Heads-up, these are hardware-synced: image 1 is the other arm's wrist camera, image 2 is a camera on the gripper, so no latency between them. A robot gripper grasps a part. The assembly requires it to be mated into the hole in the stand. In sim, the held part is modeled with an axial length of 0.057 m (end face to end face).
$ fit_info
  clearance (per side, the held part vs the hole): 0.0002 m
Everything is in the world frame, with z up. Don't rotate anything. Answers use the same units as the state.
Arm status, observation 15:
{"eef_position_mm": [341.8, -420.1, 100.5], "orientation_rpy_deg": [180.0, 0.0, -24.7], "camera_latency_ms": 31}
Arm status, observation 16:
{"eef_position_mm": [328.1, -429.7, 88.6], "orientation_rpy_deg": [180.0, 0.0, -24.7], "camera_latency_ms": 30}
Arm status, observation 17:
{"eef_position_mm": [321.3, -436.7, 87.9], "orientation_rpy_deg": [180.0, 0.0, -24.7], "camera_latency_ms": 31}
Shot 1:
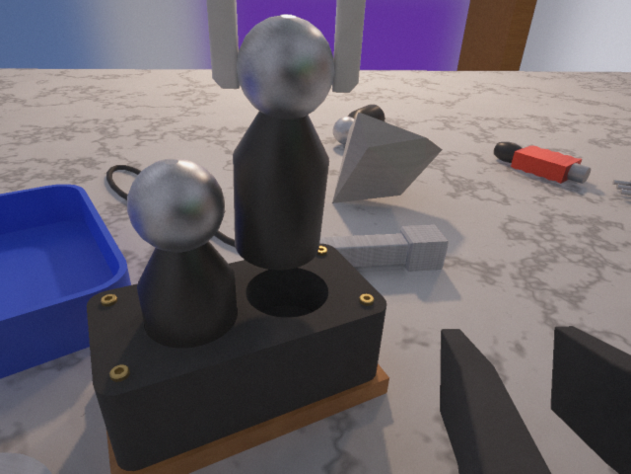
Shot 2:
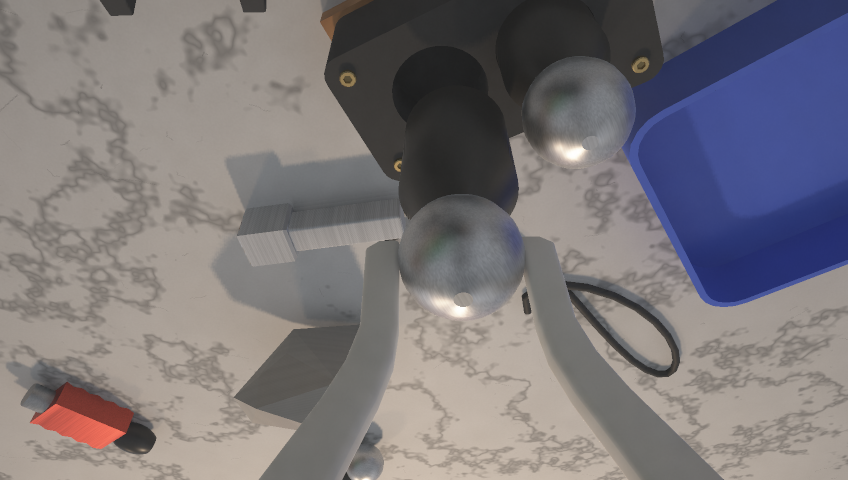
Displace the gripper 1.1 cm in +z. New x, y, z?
[321.3, -436.7, 98.9]

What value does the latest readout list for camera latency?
31 ms

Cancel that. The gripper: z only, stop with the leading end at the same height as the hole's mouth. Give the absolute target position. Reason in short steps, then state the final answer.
Now at [321.3, -436.7, 87.9]
Move by [0.0, 0.0, -13.1]
x: 321.3 + 0.0 = 321.3
y: -436.7 + 0.0 = -436.7
z: 87.9 - 13.1 = 74.8
Answer: [321.3, -436.7, 74.8]

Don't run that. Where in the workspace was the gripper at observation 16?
[328.1, -429.7, 88.6]
